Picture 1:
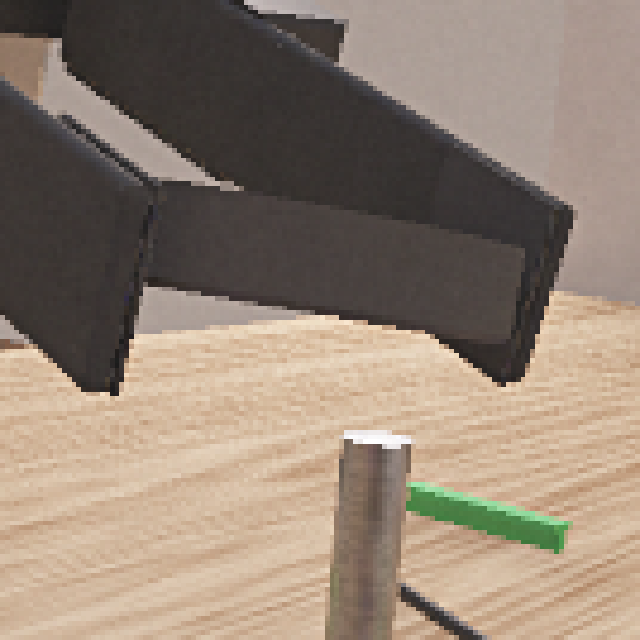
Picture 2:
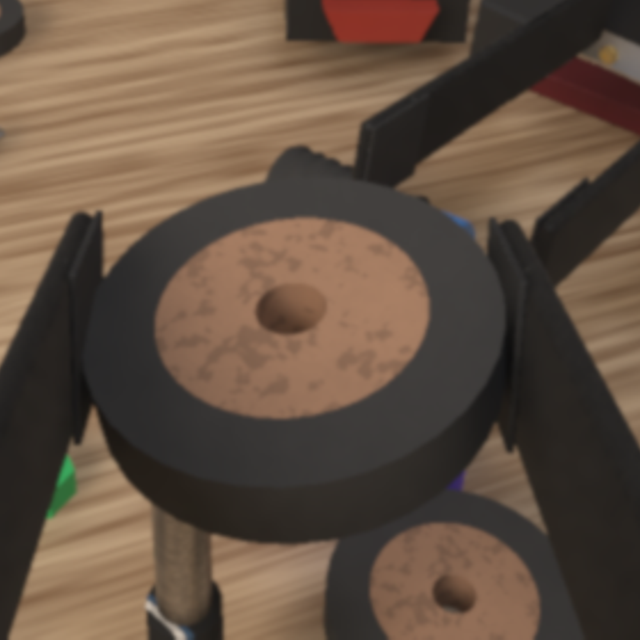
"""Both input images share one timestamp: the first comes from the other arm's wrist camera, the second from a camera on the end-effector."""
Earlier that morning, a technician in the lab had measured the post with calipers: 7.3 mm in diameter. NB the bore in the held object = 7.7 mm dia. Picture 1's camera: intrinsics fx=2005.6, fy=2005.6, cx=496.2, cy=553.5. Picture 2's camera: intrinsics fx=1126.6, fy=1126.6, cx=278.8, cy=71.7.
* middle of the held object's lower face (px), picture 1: (279, 306)
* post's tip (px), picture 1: (377, 438)
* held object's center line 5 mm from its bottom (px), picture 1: (287, 254)
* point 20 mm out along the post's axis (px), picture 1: (395, 242)
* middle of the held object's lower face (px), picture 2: (299, 368)
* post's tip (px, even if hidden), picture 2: (179, 452)
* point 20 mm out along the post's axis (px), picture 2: (174, 323)
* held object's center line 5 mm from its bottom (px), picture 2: (295, 336)
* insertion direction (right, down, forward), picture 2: [-0.02, 0.87, 0.50]
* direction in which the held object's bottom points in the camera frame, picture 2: [0.11, 0.84, 0.54]
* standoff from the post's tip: 14 mm
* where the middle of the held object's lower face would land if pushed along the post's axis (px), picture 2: (296, 453)
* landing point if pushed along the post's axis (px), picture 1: (268, 443)
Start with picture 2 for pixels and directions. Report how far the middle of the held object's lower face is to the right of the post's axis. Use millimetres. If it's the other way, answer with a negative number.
14
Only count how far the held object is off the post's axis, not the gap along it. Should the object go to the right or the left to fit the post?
It should go to the left.
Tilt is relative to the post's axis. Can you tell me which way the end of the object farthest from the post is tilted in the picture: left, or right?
Left
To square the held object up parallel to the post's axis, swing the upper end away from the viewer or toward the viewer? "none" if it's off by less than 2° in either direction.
away
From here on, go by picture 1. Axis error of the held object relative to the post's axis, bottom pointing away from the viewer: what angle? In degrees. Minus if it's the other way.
-7
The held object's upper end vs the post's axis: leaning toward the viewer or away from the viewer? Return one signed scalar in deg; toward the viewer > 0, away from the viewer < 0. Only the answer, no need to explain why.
-7
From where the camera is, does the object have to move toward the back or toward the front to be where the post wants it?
back
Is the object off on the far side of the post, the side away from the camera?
No
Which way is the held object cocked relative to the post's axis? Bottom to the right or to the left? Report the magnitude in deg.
left, 4°
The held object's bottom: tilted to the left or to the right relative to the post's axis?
left
